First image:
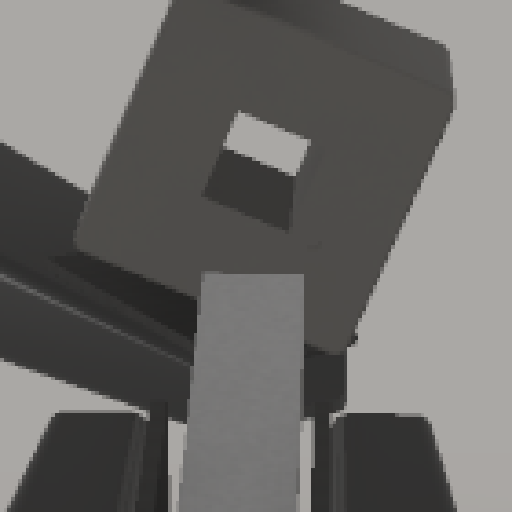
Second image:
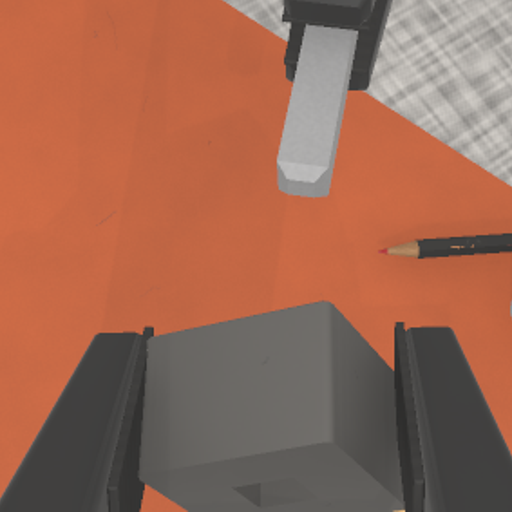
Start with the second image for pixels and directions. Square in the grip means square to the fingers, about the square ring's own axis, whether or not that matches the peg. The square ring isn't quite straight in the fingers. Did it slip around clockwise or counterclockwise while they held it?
It slipped around counterclockwise, 23 degrees.
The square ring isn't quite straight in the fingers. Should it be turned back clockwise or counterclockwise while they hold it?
It should be turned back clockwise, 23 degrees.
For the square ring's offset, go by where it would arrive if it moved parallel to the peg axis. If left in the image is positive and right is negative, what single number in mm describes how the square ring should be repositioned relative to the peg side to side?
+1.3 mm
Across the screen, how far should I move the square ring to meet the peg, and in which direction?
1.3 mm to the left
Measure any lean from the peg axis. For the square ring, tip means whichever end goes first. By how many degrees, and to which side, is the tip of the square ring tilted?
10° to the left
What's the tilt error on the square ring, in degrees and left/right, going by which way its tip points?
10° left
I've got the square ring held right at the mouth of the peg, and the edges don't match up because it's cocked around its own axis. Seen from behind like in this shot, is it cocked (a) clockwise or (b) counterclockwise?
b
